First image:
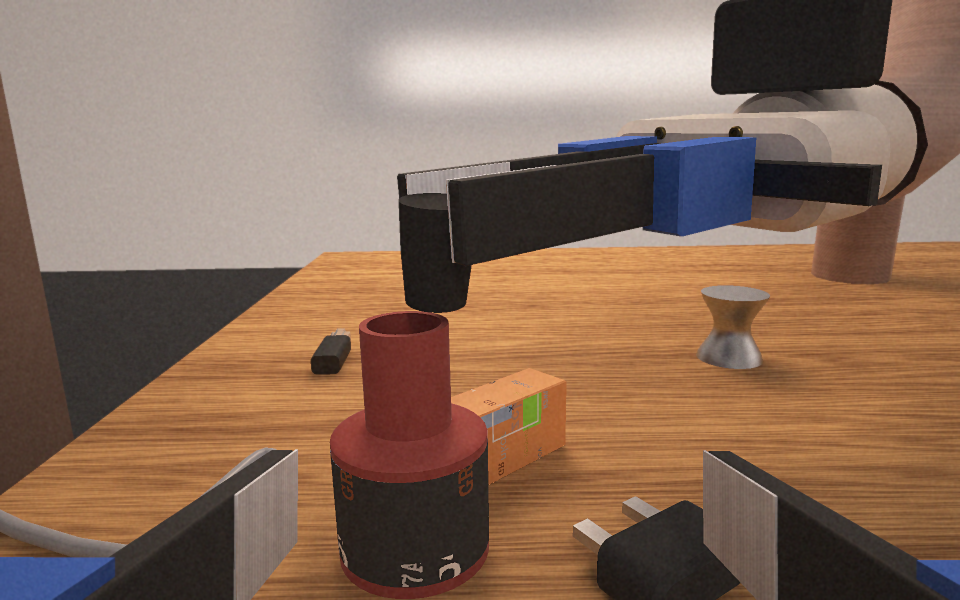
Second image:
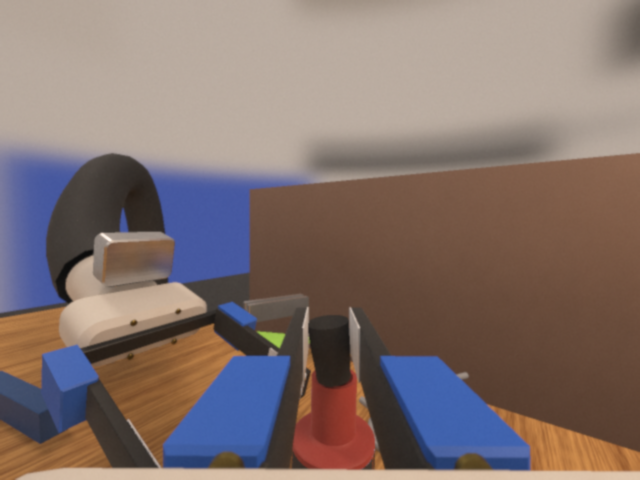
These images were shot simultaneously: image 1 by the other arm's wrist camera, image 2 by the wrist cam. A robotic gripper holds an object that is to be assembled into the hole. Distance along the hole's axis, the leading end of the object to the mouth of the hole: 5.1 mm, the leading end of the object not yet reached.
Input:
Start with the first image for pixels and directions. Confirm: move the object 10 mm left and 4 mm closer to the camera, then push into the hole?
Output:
No. Swing the object's upper end 3 deg left and 6 deg farther from the camera, pivoting on its lower end. Then make that move, and guide it straight in.
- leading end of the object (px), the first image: (435, 301)
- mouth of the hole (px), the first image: (404, 323)
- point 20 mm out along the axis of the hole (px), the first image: (400, 257)
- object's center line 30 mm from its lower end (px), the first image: (438, 203)
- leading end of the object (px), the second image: (333, 377)
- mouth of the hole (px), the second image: (334, 375)
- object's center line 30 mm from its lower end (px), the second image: (327, 323)
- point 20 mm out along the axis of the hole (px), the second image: (334, 342)
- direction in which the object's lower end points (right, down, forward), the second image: [0.11, 0.99, 0.04]
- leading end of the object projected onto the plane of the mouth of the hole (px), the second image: (333, 386)
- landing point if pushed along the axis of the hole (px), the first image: (436, 317)
